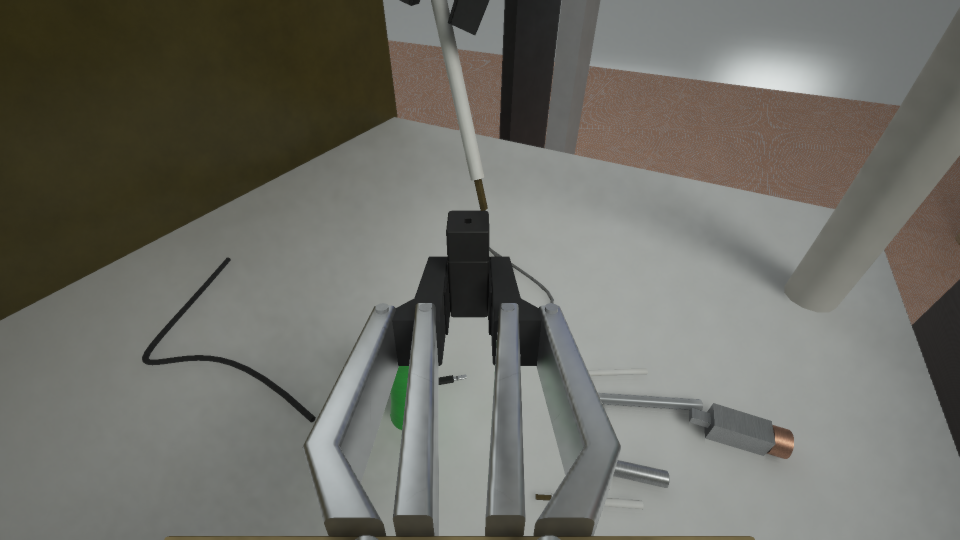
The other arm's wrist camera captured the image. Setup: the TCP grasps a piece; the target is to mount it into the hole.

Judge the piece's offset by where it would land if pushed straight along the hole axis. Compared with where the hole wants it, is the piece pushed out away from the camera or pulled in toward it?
Pushed out

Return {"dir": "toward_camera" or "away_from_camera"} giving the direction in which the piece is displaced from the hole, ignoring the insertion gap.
{"dir": "away_from_camera"}

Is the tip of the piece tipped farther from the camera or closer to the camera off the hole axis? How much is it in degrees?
closer, 16°

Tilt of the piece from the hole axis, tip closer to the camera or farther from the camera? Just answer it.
closer

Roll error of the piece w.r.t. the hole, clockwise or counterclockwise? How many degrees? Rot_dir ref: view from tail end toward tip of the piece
Hard to tell from this view: somewhere between 30° clockwise and 22° counterclockwise. A closer look or another angle would help.

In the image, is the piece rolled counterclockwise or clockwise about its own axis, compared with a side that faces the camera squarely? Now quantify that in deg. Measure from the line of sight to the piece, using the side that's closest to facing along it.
Can't tell exactly from this view: somewhere between 45° clockwise and 7° counterclockwise. A closer look or another angle would help.

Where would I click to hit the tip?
(484, 209)

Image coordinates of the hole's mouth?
(468, 220)

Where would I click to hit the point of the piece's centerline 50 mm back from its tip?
(454, 73)

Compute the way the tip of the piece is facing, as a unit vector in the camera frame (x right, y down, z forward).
[0.22, 0.91, 0.35]

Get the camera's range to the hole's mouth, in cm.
16.2 cm

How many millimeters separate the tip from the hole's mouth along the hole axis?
2.5 mm

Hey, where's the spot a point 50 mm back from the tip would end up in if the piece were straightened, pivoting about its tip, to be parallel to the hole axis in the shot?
(485, 70)

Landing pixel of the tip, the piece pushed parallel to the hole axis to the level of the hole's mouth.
(484, 215)
